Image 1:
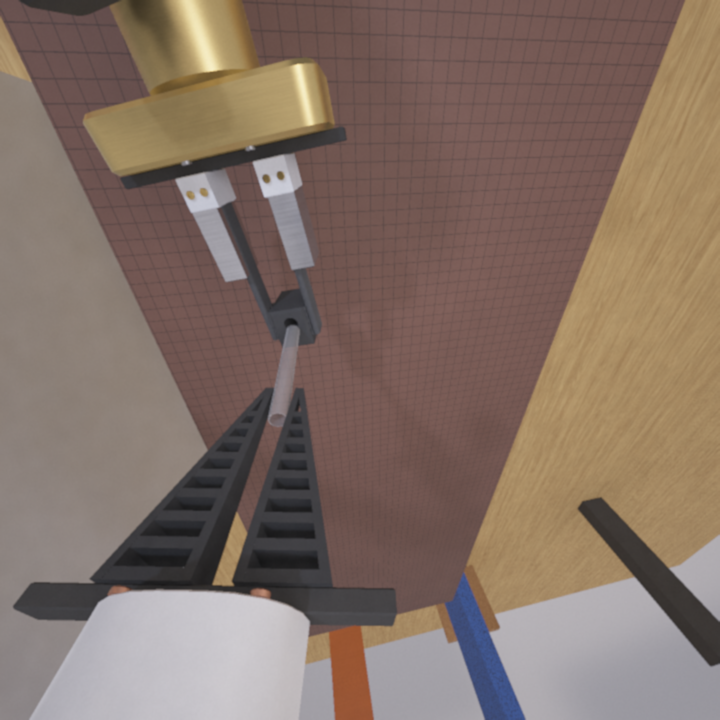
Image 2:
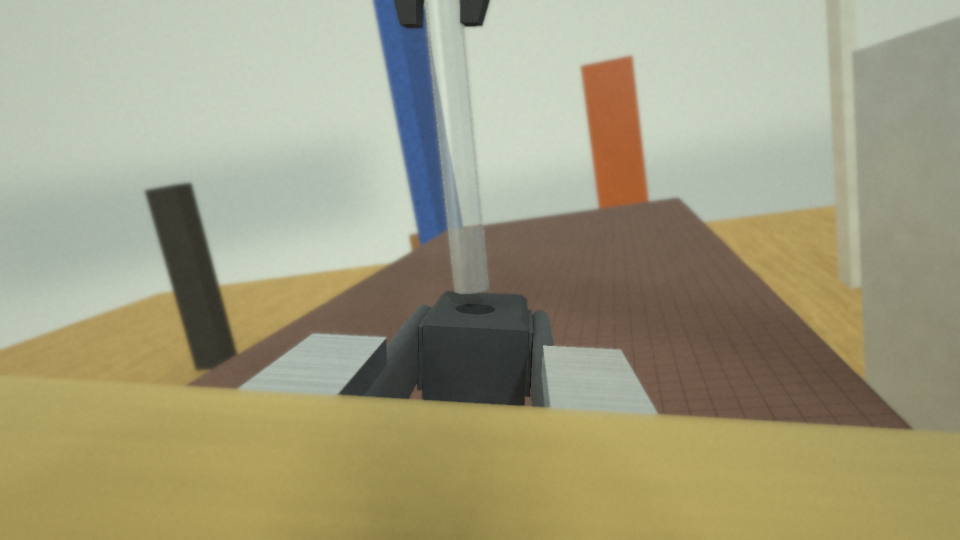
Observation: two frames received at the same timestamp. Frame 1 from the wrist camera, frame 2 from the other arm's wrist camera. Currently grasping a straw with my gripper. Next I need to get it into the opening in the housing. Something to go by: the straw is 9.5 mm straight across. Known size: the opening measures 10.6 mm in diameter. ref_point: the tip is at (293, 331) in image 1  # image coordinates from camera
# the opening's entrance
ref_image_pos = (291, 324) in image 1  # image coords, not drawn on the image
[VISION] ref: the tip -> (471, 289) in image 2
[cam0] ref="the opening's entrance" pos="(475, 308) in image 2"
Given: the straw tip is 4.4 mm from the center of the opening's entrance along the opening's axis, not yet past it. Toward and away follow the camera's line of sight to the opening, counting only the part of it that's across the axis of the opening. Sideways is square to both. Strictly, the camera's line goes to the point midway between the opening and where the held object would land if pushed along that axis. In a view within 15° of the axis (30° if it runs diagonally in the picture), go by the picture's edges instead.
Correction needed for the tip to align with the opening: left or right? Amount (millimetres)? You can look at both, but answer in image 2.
Right, 1.1 mm
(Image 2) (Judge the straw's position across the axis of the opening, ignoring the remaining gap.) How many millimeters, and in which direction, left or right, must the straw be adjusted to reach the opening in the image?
1.1 mm, right
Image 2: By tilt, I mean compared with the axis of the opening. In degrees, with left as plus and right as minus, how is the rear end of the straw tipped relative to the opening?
+7°
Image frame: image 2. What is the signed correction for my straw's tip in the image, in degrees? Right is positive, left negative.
-7°
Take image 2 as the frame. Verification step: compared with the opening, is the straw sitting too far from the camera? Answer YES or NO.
YES
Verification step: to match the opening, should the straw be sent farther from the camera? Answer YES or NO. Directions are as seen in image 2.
NO
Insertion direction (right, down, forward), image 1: [0.01, -0.58, 0.81]
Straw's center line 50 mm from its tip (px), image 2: (452, 99)
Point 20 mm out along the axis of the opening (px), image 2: (477, 234)
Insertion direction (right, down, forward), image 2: [-0.03, 0.98, 0.20]
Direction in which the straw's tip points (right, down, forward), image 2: [0.09, 0.98, 0.19]
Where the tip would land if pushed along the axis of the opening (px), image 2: (471, 305)
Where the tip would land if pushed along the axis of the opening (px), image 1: (294, 328)
